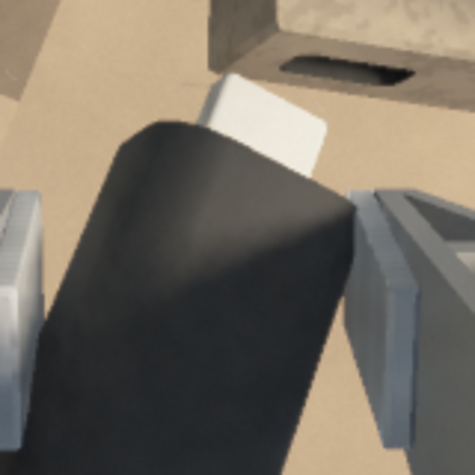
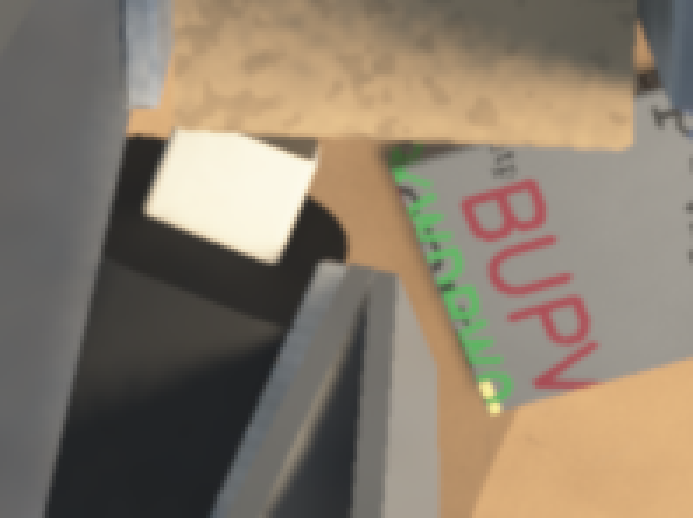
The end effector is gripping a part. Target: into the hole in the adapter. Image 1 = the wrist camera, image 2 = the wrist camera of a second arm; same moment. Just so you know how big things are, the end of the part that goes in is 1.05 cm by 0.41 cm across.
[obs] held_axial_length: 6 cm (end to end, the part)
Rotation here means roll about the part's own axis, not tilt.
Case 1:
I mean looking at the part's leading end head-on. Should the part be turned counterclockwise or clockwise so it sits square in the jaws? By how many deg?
Clockwise, 22°
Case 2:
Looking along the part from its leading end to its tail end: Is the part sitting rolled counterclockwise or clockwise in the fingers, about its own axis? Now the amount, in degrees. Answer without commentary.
Counterclockwise, 22°
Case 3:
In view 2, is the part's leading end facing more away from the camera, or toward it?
Toward
